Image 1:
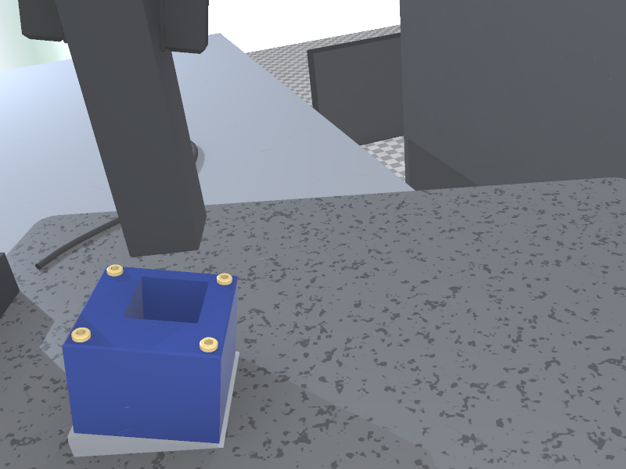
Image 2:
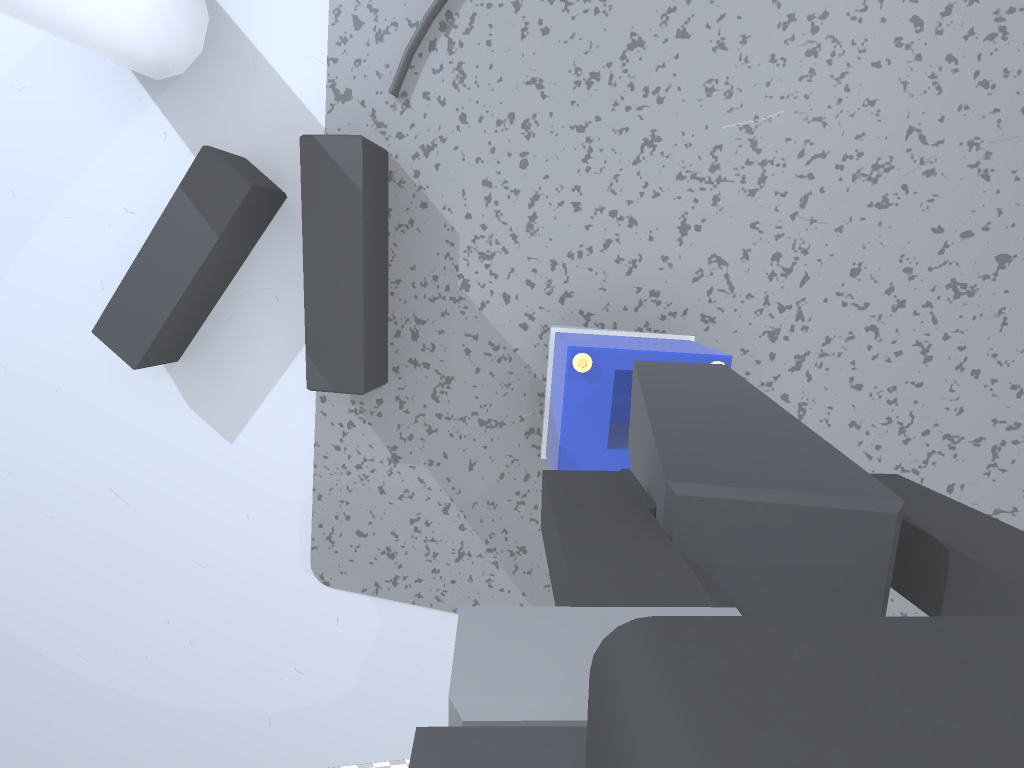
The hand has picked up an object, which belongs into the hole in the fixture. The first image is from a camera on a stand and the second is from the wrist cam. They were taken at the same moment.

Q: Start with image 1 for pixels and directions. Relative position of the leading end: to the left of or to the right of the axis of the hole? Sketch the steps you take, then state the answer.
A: Leading end at (170, 238), hole at (168, 298)
Gap along the axis ≈ 24.6 mm
Pushed straight in, it lands at (172, 287)
Its miss has a component of 4.2 px to the right
Scale that way ≈ 2.4 px/mm
Offset = 4.2 / 2.4 = 1.8 mm
Final answer: right
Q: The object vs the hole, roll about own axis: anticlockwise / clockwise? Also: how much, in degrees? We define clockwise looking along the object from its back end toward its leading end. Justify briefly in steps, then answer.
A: Across its leading end, its midline runs from (140, 241) to (200, 234)
Matched to the hole, that would run from (141, 240) to (200, 235)
So it's rolled about 2° anticlockwise
Final answer: anticlockwise, 2°
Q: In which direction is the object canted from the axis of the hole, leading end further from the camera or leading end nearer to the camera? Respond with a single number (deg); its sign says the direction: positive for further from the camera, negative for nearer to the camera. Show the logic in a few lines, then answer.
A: If it were straight, the object would be seen about 60° from end-on
It's seen about 63° from end-on
Its back end leans 63 - 60 = 3° further from the camera, so its leading end points nearer to the camera
Final answer: -3
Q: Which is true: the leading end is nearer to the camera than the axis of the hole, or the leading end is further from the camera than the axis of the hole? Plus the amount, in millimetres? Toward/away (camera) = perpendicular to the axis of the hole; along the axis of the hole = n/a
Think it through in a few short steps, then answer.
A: Image 1: leading end at (170, 238), hole at (168, 298)
Image 2: leading end at (675, 404), hole at (651, 412)
Let g be the gap along the axis, d the offset away from image 1's camera, and s the offset to the right in image 1
s ≈ 1.8 mm
In image 1 it looks 25.0 mm out along the axis: 0.81 g + 0.58 d = 25.0
In image 2 it looks 3.5 mm out along the axis: 0.36 g - 0.73 d + 0.58 s = 3.5
Solving: g = 24.6 mm, d = 8.8 mm
Final answer: further, 8.8 mm
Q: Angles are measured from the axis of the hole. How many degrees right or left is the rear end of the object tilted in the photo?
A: 11° left.
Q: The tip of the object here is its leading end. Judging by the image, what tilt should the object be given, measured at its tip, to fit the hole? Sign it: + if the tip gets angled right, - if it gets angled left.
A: -11°
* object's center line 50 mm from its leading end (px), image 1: (141, 123)
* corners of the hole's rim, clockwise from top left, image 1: (141, 276), (209, 281), (197, 323), (122, 317)
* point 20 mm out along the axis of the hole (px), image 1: (166, 258)
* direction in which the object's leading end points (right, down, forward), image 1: [0.11, 0.86, 0.49]
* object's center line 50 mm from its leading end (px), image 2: (699, 453)
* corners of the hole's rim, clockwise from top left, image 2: (615, 369), (697, 374), (687, 453), (606, 449)
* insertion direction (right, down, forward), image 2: [-0.02, -0.20, 0.98]
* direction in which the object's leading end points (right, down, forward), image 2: [0.18, -0.19, 0.97]
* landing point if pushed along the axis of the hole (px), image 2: (654, 388)
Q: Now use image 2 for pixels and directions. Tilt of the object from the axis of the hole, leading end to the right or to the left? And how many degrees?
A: right, 11°
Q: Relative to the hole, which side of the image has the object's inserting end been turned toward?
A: Right
